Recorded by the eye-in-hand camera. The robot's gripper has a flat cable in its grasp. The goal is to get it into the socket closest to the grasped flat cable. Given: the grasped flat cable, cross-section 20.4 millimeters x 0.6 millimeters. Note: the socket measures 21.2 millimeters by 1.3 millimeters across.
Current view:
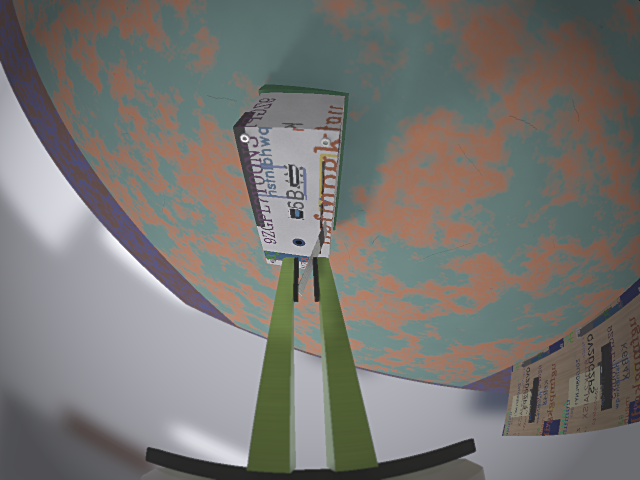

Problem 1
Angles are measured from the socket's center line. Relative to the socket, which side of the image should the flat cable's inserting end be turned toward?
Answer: Left
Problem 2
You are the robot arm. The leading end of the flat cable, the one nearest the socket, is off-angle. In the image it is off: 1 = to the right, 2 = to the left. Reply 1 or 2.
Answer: 1
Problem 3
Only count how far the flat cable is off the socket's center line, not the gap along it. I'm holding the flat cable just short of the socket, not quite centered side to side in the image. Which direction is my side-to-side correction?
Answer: Leftward.
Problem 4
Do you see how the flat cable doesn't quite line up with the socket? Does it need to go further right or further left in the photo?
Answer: It needs to go further left.
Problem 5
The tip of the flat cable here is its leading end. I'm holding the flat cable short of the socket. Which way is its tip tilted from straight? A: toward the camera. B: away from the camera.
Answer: A
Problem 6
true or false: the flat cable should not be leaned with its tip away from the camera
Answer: false
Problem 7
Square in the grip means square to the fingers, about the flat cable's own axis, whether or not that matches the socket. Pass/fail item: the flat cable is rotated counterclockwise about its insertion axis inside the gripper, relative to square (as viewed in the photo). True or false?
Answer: True
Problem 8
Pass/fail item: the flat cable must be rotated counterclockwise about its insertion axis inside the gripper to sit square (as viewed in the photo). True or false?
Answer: False
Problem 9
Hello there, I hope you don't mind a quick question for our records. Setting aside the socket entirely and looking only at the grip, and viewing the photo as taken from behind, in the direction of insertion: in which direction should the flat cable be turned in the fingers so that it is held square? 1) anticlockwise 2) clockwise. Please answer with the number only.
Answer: 2
